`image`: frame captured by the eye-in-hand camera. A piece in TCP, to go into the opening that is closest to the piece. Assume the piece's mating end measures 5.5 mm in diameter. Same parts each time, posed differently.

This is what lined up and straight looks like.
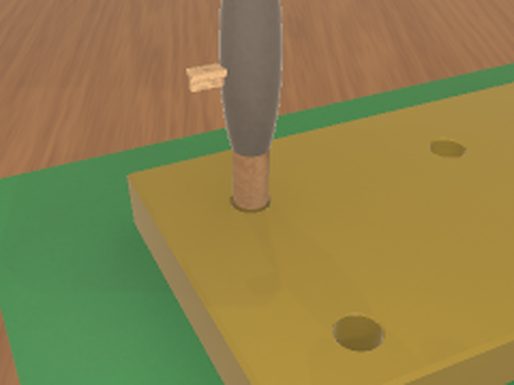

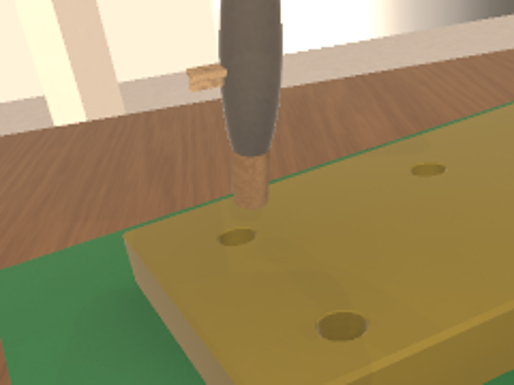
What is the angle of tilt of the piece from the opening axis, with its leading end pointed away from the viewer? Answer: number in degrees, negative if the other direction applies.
12
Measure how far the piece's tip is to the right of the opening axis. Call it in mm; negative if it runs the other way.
3.1
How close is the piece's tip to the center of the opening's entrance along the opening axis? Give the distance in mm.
5.8 mm

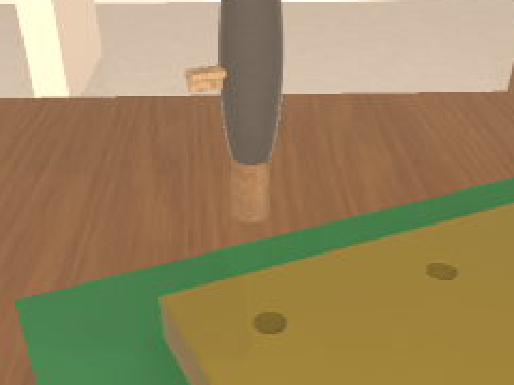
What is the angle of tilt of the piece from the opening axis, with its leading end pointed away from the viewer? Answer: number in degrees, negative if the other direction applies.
0
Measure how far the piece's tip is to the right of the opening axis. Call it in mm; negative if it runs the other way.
-3.3
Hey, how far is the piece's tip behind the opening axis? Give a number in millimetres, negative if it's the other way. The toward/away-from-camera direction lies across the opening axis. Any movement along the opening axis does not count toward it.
-3.1
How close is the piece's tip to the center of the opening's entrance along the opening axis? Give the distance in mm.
23.1 mm

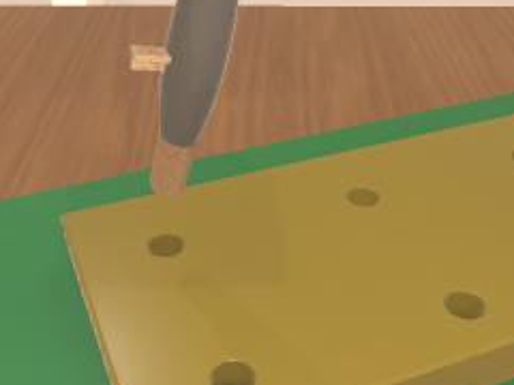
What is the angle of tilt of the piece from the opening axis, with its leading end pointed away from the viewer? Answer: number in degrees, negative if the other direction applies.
5
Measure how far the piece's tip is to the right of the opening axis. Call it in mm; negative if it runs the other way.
1.2
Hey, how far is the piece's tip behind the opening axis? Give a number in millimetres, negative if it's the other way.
-0.2
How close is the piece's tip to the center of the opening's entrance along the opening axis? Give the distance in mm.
11.5 mm
